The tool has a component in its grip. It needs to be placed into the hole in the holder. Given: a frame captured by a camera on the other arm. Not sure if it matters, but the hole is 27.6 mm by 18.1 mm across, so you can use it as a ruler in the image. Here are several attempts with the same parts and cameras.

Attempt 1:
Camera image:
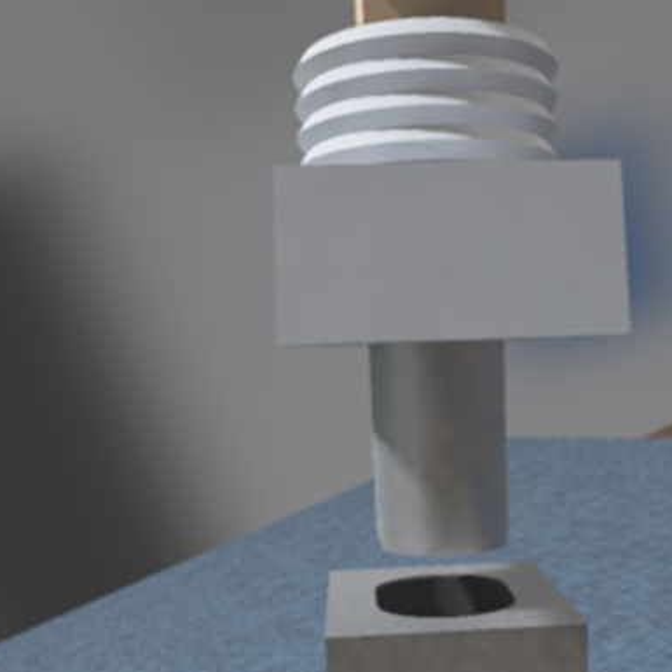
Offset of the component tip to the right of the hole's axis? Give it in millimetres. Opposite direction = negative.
0.0
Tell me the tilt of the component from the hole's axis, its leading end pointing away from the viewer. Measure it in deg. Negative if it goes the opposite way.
0
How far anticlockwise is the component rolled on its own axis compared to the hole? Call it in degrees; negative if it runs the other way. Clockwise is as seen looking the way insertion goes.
0
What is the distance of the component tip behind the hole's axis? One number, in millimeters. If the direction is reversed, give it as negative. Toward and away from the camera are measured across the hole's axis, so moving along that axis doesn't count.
0.0
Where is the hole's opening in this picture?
(443, 594)
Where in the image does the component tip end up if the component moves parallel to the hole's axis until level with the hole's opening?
(443, 594)

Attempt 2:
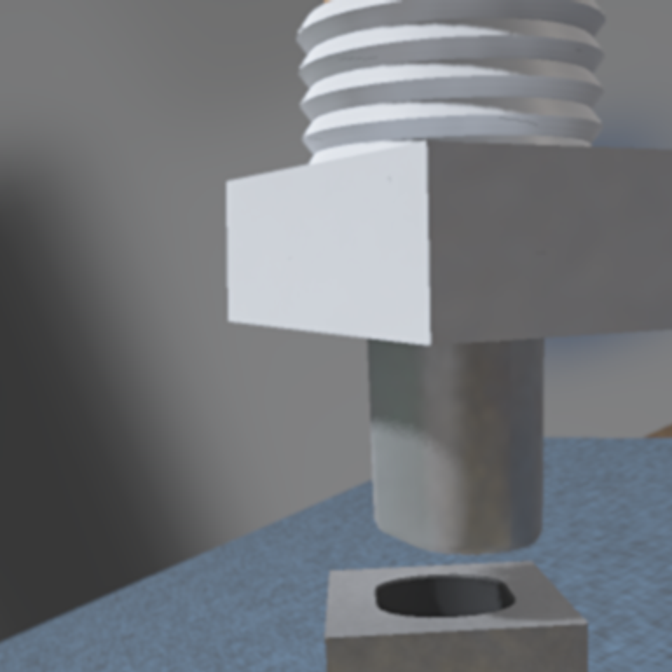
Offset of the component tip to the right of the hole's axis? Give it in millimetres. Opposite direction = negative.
2.1
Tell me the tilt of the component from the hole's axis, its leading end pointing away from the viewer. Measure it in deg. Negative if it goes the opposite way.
5
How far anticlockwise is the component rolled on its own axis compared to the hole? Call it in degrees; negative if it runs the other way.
24
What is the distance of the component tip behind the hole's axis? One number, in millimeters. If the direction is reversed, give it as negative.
-6.8
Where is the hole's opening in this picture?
(443, 594)
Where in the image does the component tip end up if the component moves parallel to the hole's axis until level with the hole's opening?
(458, 604)

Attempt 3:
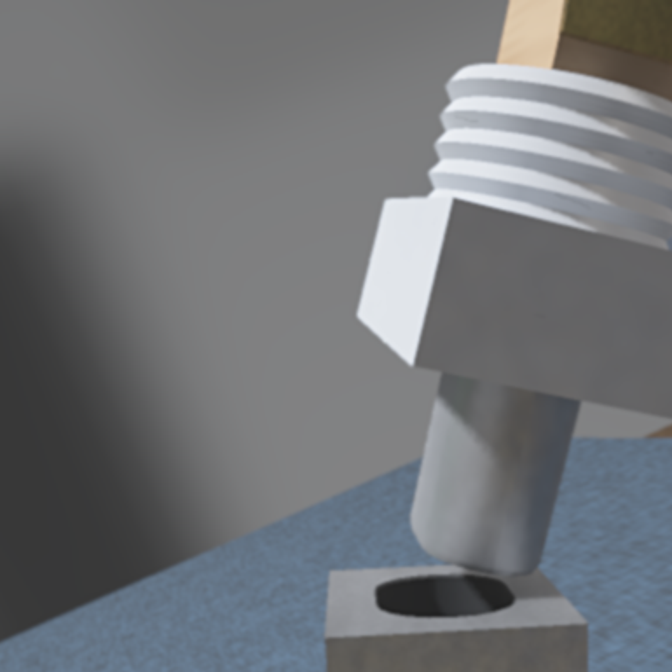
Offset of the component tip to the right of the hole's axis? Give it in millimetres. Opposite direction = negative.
4.2
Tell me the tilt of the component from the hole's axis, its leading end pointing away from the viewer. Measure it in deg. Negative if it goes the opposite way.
5
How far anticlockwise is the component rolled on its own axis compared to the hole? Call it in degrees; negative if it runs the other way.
6
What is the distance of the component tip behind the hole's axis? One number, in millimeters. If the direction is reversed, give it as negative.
7.1
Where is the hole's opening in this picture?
(443, 594)
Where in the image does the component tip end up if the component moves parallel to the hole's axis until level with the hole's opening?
(472, 582)

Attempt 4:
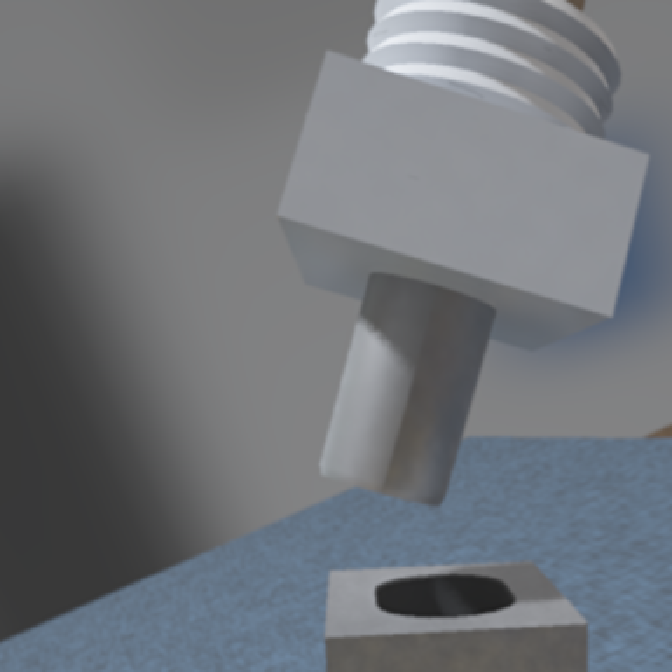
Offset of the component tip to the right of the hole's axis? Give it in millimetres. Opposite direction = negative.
-8.1
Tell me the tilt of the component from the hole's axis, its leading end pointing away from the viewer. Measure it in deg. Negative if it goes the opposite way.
-4
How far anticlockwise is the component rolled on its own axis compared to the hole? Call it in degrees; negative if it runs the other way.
-1
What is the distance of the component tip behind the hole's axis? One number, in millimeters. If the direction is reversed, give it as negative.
2.2
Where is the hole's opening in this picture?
(443, 594)
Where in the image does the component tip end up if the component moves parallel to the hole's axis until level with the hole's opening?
(385, 592)

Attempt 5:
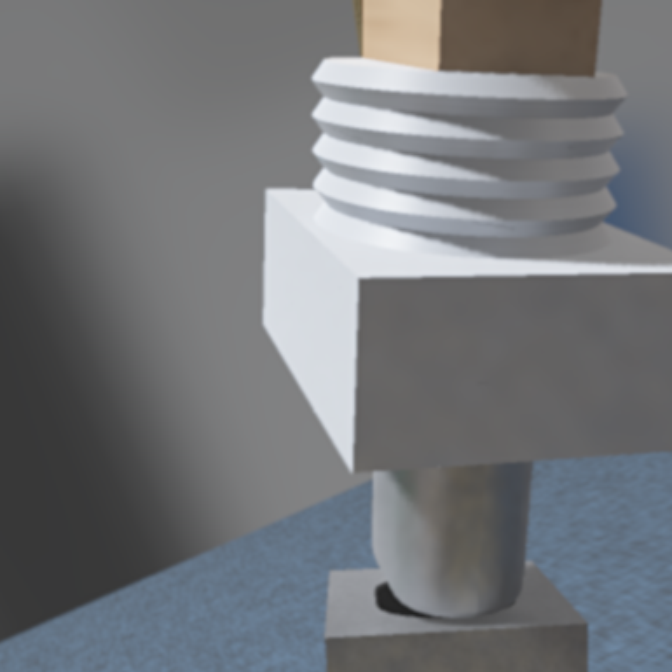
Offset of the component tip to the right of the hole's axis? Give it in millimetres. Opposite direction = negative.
0.4
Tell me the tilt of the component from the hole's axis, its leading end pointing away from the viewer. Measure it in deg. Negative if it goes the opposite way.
15
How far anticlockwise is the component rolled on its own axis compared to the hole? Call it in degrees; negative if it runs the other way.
11
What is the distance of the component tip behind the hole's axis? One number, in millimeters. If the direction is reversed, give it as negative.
-6.0
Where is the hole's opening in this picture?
(443, 594)
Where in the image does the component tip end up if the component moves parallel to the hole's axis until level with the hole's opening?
(446, 603)

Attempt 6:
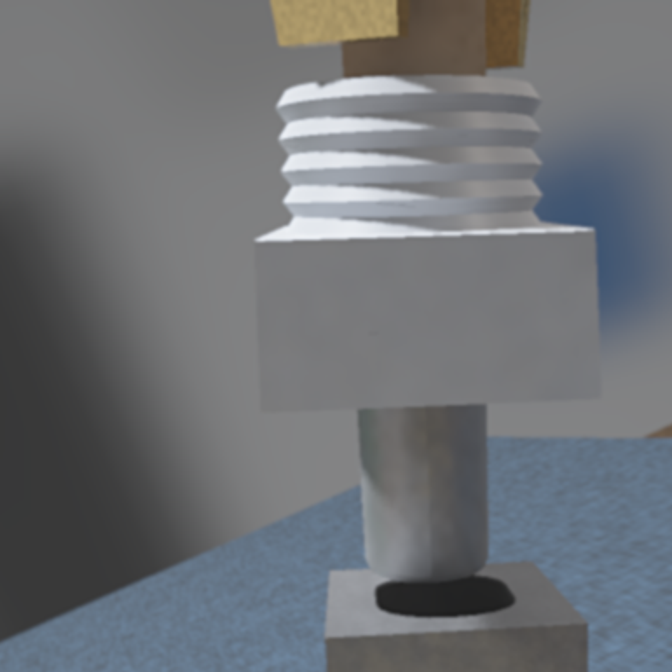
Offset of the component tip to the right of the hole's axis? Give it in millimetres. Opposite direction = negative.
-2.2
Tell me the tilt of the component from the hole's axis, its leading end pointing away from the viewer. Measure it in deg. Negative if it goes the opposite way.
8
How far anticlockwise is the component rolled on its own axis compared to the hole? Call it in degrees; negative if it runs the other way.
-1
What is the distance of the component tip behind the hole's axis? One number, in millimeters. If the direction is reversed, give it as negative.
6.4
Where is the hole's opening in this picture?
(443, 594)
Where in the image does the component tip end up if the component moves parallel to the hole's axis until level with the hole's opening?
(427, 585)

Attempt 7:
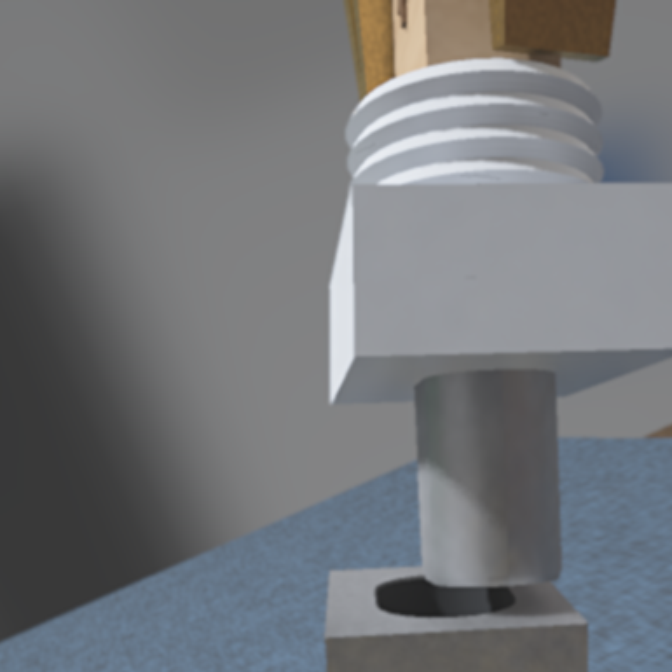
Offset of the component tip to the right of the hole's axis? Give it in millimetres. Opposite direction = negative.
6.5
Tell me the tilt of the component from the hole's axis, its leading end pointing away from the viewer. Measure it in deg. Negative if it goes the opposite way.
-7
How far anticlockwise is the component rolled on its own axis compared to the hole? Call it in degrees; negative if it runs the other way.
4
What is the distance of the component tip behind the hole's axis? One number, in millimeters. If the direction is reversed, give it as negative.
-2.9
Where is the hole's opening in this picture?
(443, 594)
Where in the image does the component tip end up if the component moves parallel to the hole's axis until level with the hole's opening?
(490, 597)

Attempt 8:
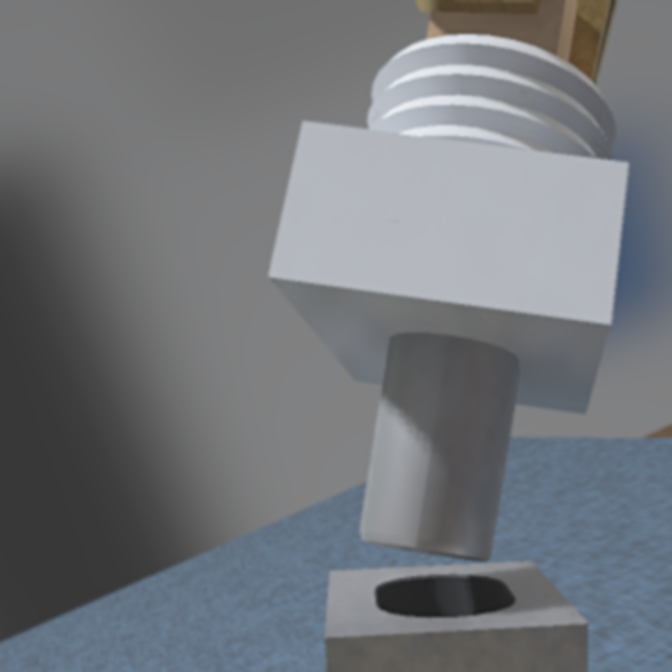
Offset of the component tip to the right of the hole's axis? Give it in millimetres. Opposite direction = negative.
-2.1
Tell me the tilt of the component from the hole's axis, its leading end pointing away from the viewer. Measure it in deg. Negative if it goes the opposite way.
-12
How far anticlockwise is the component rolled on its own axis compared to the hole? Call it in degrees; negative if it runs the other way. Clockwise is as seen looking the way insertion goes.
-11
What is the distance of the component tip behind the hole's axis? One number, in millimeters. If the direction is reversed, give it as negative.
-2.4
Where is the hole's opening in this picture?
(443, 594)
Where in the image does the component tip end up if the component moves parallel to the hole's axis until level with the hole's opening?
(428, 598)
